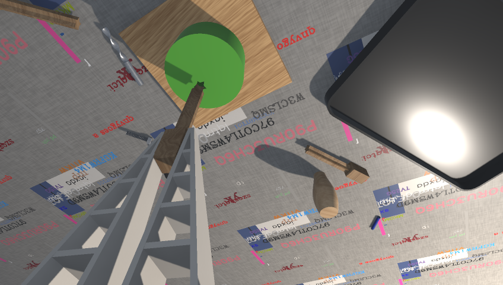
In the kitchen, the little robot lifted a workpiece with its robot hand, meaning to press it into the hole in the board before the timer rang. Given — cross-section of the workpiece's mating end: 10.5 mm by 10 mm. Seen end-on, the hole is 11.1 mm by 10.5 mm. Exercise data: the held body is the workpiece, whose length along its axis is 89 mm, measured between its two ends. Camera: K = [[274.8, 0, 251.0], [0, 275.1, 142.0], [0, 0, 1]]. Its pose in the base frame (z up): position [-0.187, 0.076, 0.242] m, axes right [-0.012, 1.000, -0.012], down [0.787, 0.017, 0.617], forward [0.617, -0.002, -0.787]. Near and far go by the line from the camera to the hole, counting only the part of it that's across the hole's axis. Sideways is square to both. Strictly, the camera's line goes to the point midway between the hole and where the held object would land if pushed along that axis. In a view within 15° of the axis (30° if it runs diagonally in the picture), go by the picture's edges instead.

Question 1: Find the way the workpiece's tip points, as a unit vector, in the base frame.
[-0.03, 0.04, -1.00]
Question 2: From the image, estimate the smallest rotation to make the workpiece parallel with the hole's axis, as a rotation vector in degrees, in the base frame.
[-2, -2, 0]
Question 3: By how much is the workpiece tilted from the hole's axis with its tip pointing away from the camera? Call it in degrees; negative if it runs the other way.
-2
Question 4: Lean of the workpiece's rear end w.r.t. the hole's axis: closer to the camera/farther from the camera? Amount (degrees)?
2 deg farther
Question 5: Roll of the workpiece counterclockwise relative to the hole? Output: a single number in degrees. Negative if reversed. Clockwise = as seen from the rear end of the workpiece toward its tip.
-19
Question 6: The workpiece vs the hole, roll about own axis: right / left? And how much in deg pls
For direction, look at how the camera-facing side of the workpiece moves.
19 deg right
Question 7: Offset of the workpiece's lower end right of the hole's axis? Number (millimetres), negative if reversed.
0
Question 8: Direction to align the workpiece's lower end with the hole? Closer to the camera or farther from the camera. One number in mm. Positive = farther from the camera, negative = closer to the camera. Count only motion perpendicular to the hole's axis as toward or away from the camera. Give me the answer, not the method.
0
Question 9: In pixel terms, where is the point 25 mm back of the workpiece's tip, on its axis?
(192, 105)
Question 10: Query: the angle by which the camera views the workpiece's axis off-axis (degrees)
32
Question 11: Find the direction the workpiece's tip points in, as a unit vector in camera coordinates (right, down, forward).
[0.05, -0.64, 0.77]
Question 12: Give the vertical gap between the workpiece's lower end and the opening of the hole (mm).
6
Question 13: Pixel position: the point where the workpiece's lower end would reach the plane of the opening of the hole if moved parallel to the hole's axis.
(199, 85)
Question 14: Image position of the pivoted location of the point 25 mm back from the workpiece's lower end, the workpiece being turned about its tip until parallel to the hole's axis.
(193, 104)
